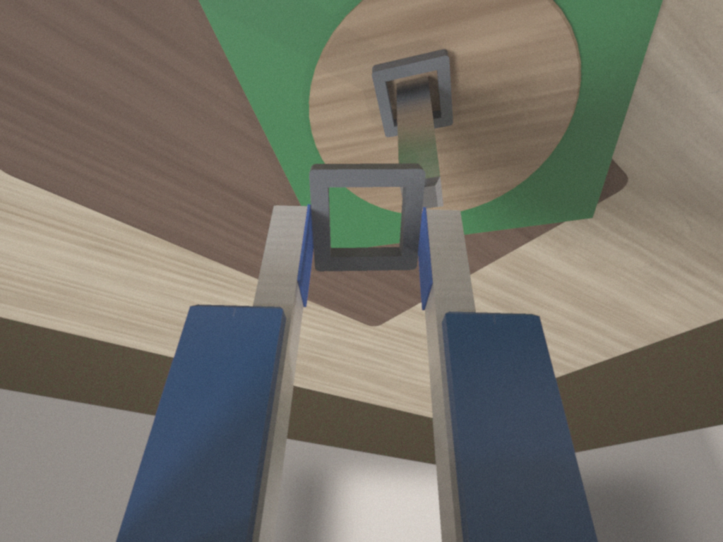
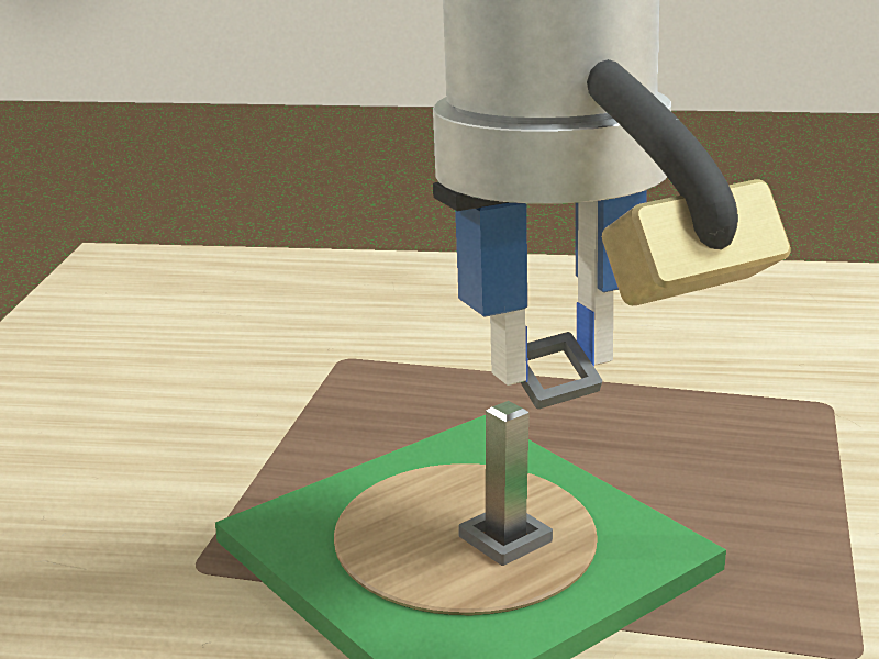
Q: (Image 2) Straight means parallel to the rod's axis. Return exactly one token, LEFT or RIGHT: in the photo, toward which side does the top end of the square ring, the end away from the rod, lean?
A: RIGHT
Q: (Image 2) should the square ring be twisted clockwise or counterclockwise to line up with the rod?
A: counterclockwise
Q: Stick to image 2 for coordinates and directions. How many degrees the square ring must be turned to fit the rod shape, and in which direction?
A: 14° counterclockwise
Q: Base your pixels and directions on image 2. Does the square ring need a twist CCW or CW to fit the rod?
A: It needs a 14° twist CCW.
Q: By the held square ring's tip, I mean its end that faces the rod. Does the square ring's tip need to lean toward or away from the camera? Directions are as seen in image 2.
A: It needs to lean toward the camera.
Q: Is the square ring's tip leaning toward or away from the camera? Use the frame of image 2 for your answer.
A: It's leaning away from the camera.
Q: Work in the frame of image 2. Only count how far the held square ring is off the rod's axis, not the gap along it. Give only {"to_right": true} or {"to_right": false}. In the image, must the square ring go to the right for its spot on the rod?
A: {"to_right": false}
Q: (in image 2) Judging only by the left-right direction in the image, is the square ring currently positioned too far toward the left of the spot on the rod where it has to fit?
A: No
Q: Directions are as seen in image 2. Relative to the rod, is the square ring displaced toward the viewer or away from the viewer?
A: Away from the viewer
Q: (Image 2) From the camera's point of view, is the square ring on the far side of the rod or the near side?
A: The far side
